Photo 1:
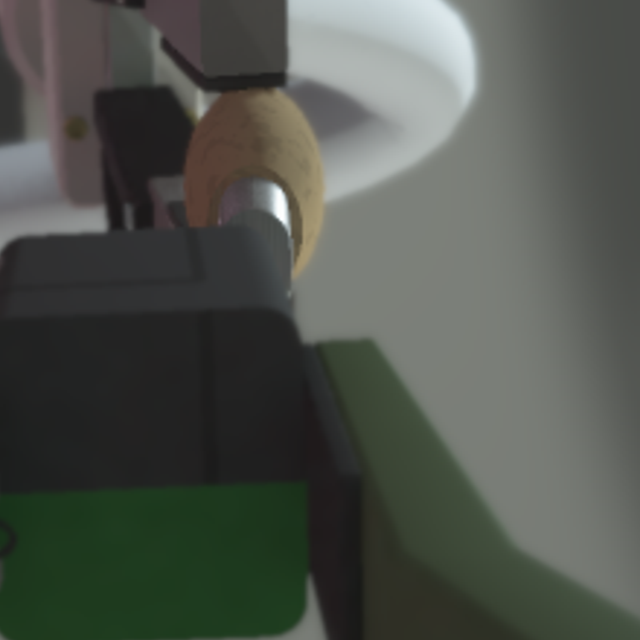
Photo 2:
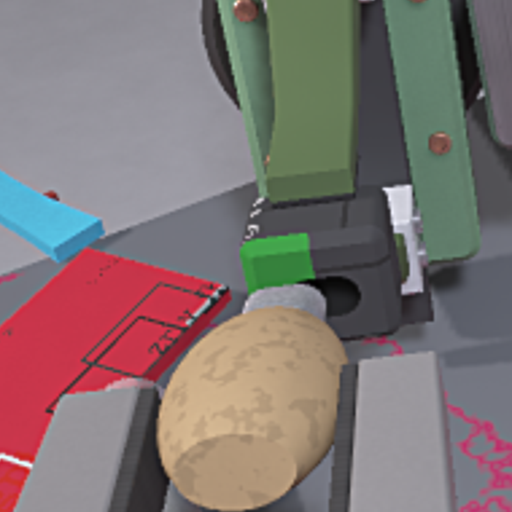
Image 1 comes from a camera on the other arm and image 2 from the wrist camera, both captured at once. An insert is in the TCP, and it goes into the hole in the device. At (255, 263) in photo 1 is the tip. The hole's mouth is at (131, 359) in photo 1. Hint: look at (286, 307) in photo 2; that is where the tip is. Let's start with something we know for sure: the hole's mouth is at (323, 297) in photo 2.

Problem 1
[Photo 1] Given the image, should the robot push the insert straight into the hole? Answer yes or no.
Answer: No. Tilt the insert's rear end 6° to the left and 2° toward the viewer, pivoting on its tip. Shift the insert 11.2 mm to the left and 3.2 mm toward the viewer. Then guide it straight in.
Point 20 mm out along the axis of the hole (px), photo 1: (127, 258)
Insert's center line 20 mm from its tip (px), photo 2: (264, 377)
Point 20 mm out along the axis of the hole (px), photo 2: (315, 370)
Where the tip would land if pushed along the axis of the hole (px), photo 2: (298, 232)
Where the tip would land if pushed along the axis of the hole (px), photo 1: (289, 374)
